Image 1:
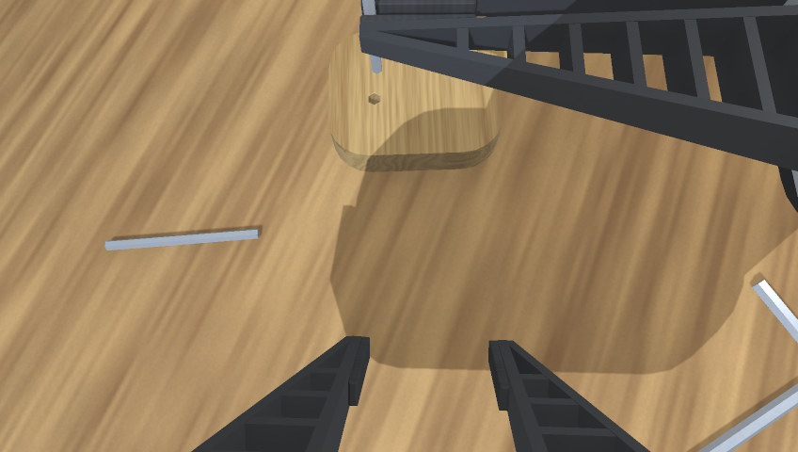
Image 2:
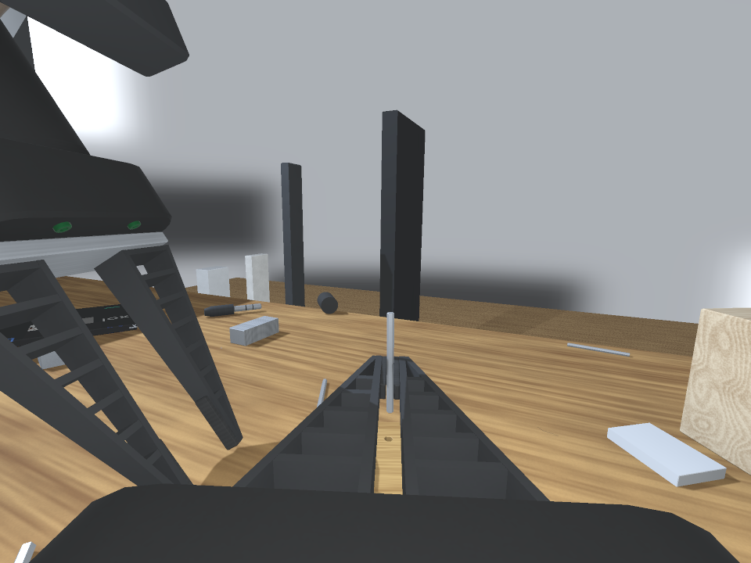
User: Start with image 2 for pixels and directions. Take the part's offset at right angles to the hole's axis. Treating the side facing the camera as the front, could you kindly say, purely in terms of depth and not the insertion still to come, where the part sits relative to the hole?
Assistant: In front of it

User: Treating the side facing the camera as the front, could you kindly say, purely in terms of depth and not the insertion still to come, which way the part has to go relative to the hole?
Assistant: Toward the back
